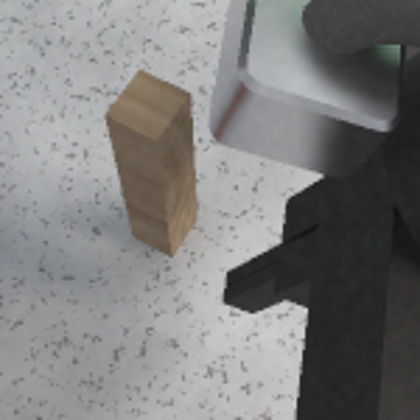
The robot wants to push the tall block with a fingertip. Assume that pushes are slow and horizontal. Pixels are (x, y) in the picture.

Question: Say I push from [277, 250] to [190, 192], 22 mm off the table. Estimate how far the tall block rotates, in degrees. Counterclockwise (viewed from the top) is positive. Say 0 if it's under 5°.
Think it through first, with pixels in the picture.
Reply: In the picture, it goes mostly left.
The center of mass is at [158, 174]. Projected to the push's height, it's at [162, 204].
The push's line passes above the center of mass.
Pushing left, above the center of mass, turns it counterclockwise.
Answer: 25
